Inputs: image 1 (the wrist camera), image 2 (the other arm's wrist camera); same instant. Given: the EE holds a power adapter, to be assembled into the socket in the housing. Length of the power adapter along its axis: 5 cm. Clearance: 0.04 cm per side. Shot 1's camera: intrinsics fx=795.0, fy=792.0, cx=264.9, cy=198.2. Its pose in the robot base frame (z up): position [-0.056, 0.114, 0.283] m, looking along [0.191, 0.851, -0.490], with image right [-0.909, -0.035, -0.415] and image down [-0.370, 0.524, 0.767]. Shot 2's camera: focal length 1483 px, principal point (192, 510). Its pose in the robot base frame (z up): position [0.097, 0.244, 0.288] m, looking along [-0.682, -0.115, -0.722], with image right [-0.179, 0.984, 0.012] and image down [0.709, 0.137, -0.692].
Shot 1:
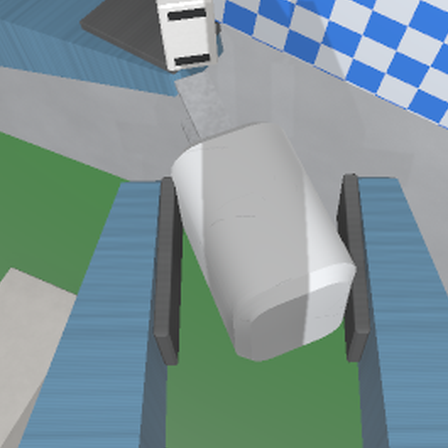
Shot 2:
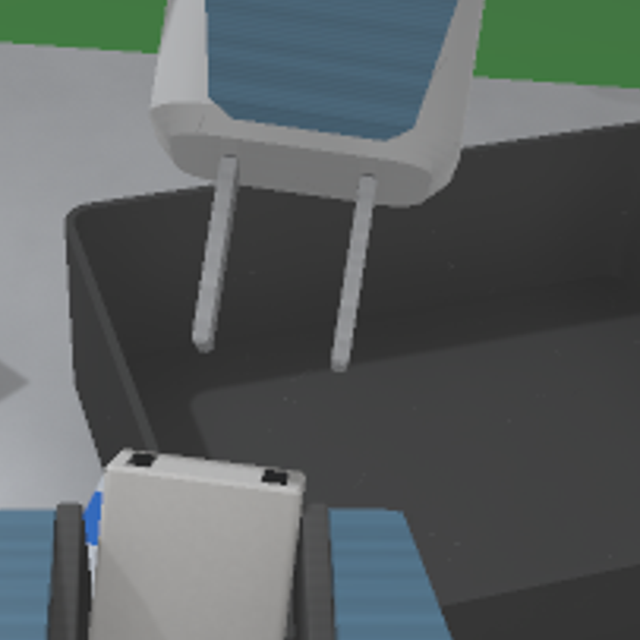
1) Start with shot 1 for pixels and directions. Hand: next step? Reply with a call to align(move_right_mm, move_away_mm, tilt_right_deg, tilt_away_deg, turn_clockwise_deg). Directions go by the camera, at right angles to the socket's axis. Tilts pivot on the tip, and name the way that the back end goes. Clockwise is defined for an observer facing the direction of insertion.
align(1.4, -4.5, -13, -2, 0)
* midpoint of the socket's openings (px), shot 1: (189, 37)
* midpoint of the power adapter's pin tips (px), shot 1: (192, 97)
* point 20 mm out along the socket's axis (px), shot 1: (203, 119)
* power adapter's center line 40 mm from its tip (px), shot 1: (275, 273)
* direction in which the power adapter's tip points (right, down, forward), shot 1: [-0.39, -0.80, 0.46]
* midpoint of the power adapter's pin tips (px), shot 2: (269, 358)
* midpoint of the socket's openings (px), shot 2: (208, 468)
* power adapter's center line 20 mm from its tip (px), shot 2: (303, 143)
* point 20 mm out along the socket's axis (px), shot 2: (233, 254)
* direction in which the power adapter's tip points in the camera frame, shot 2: [-0.16, 0.99, -0.01]
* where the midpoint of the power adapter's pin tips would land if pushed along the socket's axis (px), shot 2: (255, 476)
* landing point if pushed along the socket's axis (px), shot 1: (185, 54)
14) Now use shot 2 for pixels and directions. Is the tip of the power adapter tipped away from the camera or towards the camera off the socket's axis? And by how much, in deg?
towards, 13°
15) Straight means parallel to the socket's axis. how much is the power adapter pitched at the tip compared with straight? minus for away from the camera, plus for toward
+13°
